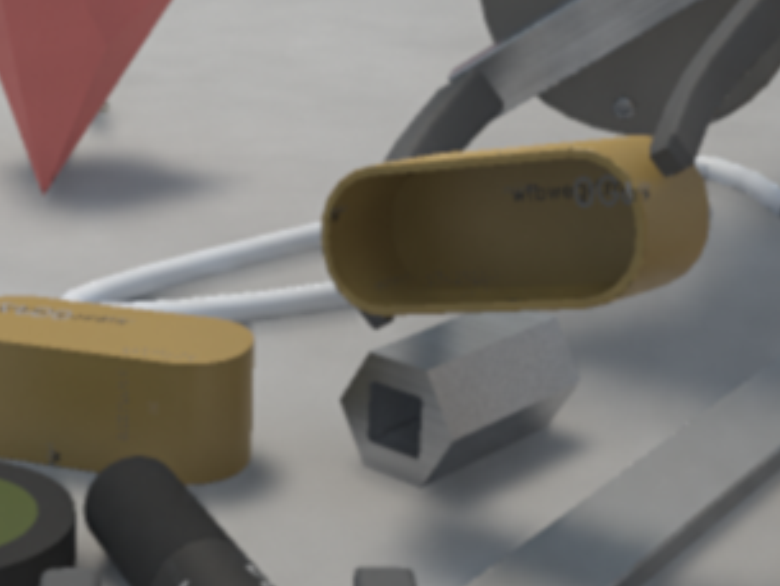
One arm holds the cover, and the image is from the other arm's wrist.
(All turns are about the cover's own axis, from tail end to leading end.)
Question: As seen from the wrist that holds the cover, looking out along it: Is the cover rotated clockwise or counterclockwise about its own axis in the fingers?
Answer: Counterclockwise
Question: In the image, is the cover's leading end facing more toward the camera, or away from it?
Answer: Toward
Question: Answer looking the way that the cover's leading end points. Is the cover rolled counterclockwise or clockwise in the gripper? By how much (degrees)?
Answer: Counterclockwise, 22°
